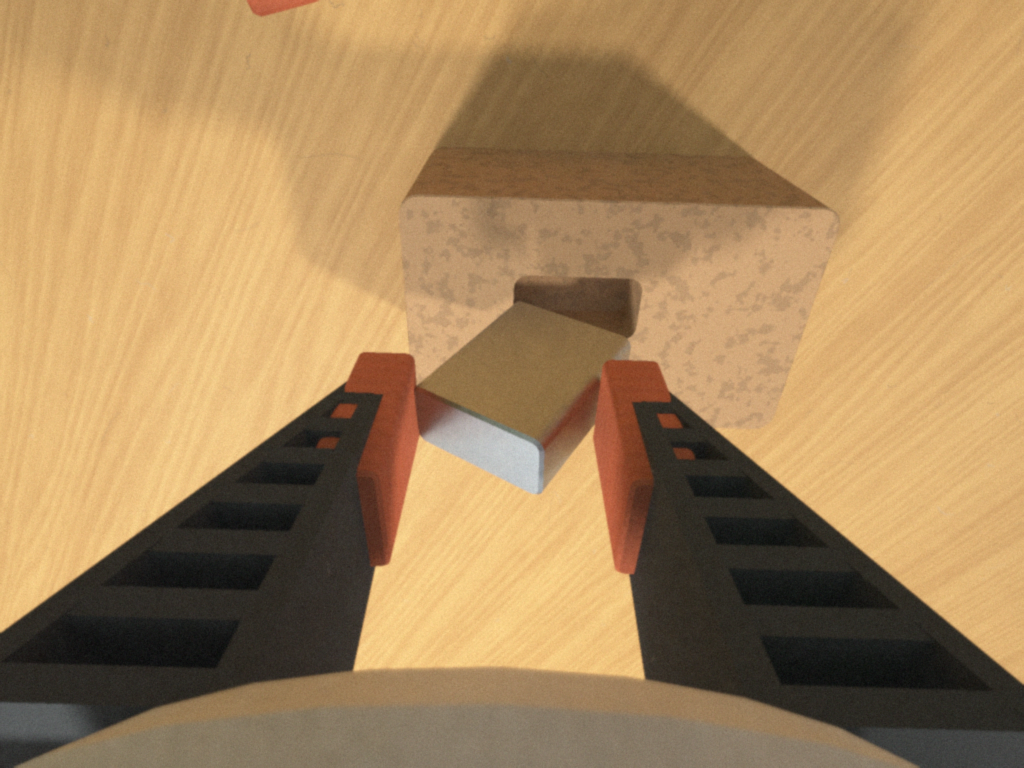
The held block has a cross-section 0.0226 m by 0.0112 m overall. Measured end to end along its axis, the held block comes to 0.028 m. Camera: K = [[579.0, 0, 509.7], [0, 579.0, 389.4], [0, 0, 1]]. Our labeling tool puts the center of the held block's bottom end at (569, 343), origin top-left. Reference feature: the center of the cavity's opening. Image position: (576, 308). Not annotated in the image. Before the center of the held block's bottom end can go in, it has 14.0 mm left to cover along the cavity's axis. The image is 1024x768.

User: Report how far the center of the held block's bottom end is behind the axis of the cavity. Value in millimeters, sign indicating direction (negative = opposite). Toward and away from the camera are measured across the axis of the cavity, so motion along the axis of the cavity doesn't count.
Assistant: -1

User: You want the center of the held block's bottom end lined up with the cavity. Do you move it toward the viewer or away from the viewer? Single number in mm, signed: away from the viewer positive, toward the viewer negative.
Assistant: 1

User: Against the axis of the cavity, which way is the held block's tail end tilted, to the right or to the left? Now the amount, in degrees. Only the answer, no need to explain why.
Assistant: left, 33°

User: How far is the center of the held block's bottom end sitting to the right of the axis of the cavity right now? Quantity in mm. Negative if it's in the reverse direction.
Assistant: -2
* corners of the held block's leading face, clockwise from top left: (517, 300), (630, 339), (622, 387), (517, 347)
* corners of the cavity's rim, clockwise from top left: (514, 274), (644, 279), (634, 340), (512, 336)
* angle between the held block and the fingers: 33°
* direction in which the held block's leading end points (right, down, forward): [0.55, -0.55, 0.63]
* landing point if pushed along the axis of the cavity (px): (564, 308)
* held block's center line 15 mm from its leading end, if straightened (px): (576, 391)
